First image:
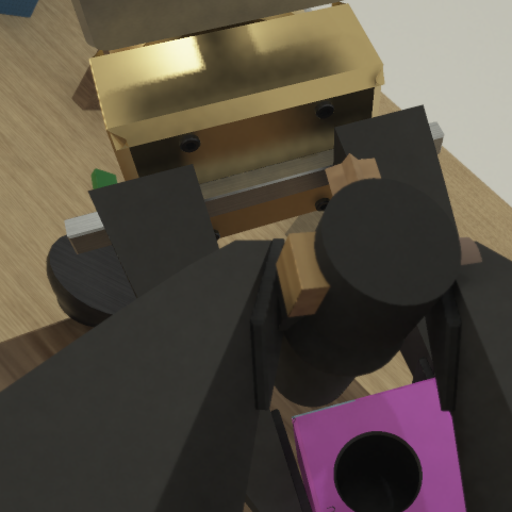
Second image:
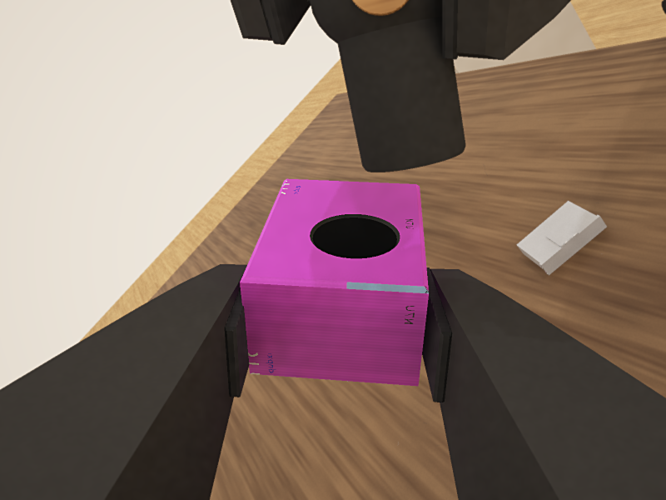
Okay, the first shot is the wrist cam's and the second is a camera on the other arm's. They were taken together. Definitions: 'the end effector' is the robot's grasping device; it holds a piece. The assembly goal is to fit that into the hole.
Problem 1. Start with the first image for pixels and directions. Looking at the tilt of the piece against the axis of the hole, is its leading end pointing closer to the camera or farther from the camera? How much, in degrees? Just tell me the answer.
Farther, 9°

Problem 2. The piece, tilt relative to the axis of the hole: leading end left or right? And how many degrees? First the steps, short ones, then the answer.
Leading end at (308, 367)
30 mm back along its center line: (360, 288)
If it were straight, that would be at (299, 258)
The difference has a component of 60.6 px right
At about 7.05 px/mm, that's 60.6 / 7.05 = 8.6 mm
Its rear end leans asin(8.6 / 30) = 17° that way, so its leading end points left
Final answer: Left, 17°

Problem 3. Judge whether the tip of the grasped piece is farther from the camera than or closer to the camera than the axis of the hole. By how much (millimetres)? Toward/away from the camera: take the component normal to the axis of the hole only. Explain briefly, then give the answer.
The first image: leading end at (308, 367), hole at (377, 472)
The second image: leading end at (413, 159), hole at (354, 234)
Let g be the gap along the axis, d the offset away from the first image's camera, and s the offset to the right in the first image
s ≈ -12.1 mm
In the first image it looks 16.4 mm out along the axis: 0.38 g + 0.92 d + 0.11 s = 16.4
In the second image it looks 10.9 mm out along the axis: 0.87 g - 0.47 d + 0.16 s = 10.9
Solving: g = 20.6 mm, d = 10.8 mm
Final answer: Farther, 10.8 mm
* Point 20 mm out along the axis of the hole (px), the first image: (381, 423)
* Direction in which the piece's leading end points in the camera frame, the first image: [-0.29, 0.54, 0.79]
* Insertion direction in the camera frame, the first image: [0.00, 0.68, 0.74]
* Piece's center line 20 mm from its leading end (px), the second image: (387, 10)
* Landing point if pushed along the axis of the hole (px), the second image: (404, 278)
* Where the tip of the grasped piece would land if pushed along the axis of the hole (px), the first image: (313, 421)
